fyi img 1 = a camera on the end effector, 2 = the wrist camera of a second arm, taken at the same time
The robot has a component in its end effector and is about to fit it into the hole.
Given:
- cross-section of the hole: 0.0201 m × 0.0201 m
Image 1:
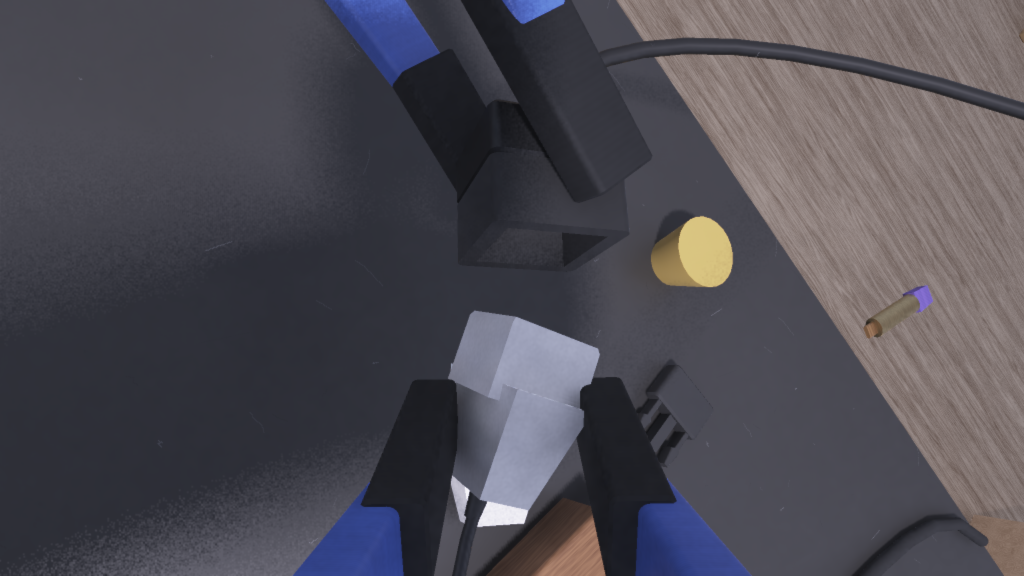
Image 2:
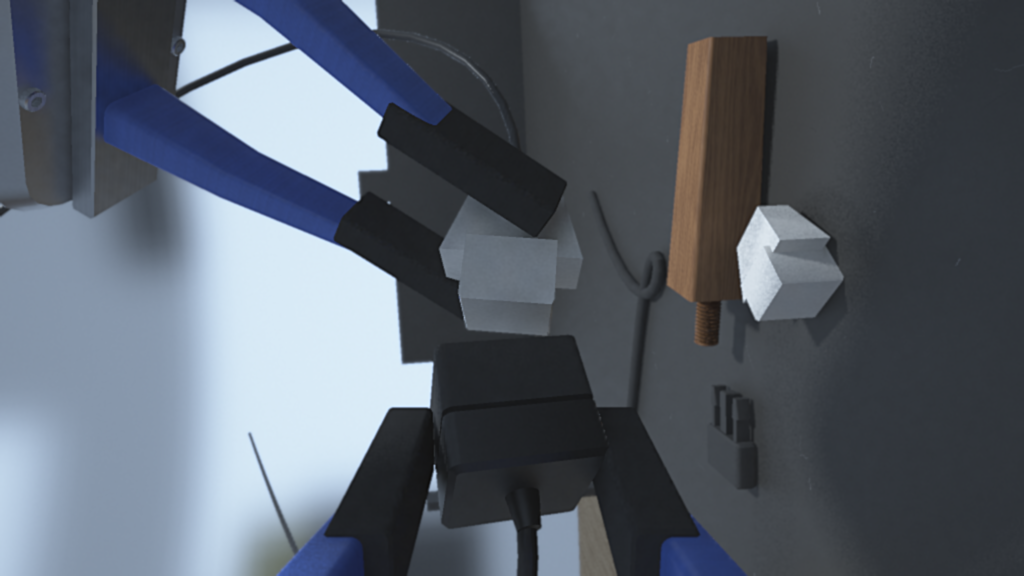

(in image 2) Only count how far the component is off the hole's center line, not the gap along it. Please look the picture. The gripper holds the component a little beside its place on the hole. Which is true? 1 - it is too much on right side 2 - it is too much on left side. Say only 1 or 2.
1
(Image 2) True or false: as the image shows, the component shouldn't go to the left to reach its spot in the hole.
False
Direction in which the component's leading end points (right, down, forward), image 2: [-0.08, 0.91, -0.41]
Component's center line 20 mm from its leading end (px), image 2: (513, 238)
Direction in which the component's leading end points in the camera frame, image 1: [0.32, -0.94, 0.14]
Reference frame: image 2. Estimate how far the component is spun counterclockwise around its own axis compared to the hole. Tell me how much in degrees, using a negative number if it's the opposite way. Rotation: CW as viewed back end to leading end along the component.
-10
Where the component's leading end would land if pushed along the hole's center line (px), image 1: (530, 256)
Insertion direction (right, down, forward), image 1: [-0.04, -0.97, 0.25]
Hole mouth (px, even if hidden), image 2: (498, 378)
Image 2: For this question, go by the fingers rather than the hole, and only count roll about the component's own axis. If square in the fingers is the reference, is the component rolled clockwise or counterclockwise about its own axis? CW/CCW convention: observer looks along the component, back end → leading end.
Clockwise
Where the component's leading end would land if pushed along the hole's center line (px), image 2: (520, 376)
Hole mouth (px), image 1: (538, 249)
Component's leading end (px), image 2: (506, 317)
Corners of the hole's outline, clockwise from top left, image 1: (507, 227), (608, 236), (564, 266), (476, 261)
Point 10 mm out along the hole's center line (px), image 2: (490, 338)
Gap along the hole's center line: 15 mm
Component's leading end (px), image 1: (533, 328)
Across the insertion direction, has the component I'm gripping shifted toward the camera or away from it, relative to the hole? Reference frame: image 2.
It has shifted away from the camera.
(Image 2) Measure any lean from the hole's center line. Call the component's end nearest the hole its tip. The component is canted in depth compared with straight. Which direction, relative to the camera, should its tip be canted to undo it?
Toward the camera
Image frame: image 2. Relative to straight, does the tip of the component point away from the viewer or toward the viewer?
away
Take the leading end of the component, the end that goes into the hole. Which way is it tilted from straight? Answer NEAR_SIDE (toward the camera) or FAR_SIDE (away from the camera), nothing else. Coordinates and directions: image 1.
NEAR_SIDE
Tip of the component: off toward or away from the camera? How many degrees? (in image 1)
Toward, 5°
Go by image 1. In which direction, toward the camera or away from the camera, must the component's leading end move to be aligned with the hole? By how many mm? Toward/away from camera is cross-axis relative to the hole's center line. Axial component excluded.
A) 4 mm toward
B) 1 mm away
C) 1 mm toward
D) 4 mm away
A
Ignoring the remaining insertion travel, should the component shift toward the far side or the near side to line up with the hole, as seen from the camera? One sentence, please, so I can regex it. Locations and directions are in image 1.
It should shift toward the near side.
